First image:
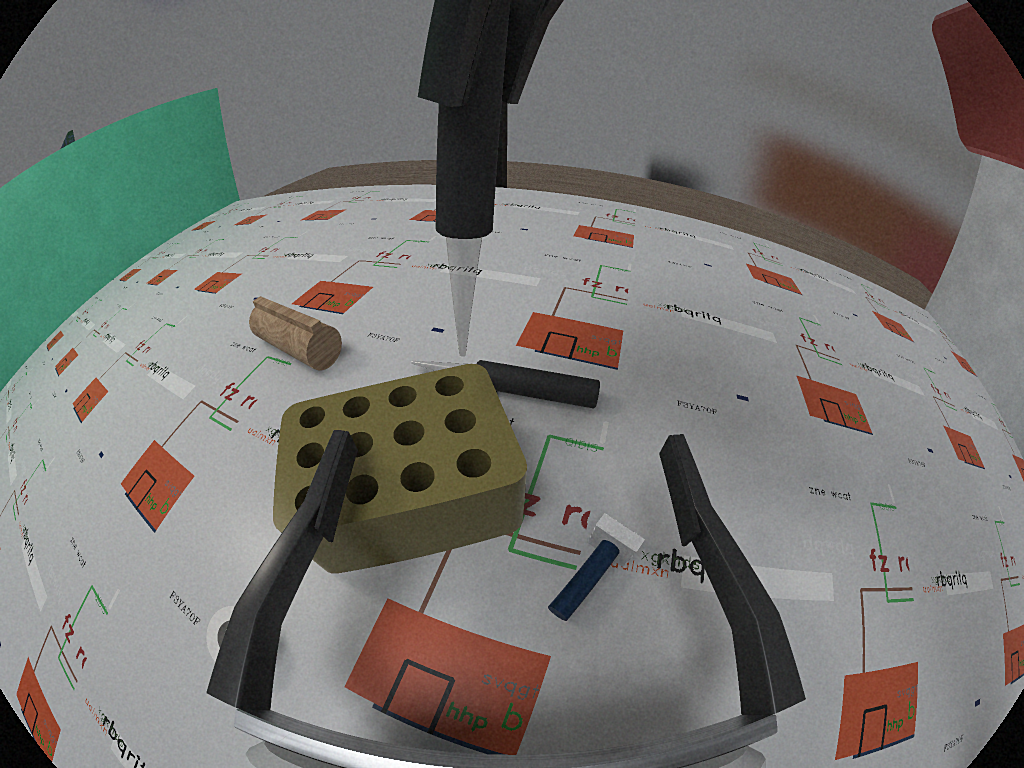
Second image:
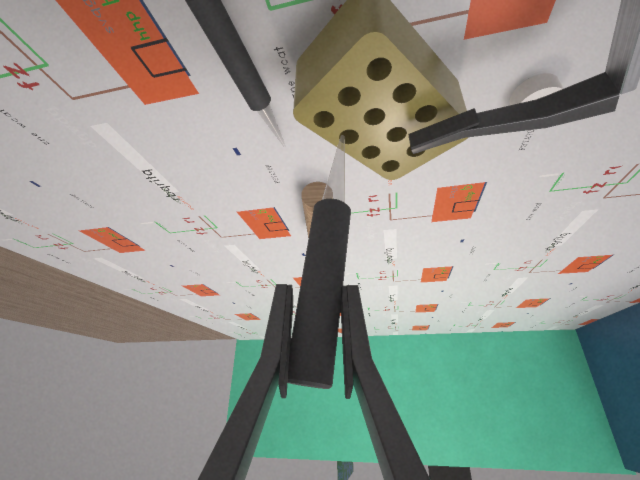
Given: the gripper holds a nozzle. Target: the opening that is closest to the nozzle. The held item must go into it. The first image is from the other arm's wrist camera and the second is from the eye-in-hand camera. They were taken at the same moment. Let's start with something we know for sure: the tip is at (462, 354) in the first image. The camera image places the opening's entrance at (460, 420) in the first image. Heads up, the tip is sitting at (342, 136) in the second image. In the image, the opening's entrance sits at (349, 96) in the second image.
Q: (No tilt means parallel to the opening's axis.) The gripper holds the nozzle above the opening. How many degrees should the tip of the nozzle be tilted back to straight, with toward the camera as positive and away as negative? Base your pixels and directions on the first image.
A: -5.4°

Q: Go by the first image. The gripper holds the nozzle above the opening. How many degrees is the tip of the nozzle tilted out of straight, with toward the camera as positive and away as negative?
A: +5.4°
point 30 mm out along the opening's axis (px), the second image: (351, 137)
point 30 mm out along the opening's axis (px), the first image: (452, 362)
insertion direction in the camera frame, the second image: [0.01, -0.89, 0.46]

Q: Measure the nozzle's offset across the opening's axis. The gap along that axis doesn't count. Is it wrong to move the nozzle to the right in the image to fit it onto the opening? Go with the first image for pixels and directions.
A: Yes

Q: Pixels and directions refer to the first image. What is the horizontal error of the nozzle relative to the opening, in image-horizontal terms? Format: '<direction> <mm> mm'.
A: right 3.8 mm
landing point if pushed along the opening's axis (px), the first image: (469, 414)
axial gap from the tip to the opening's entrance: 30.7 mm
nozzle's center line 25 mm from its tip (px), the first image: (463, 287)
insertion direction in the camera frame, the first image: [-0.01, 0.72, 0.69]
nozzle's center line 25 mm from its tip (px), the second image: (337, 176)

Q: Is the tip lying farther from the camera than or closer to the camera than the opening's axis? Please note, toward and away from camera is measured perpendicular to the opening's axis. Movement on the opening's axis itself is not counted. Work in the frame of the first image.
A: farther
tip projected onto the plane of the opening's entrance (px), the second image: (341, 94)

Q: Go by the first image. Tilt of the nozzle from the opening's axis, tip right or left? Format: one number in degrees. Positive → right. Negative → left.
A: -4.9

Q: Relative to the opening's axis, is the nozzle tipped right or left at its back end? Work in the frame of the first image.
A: right
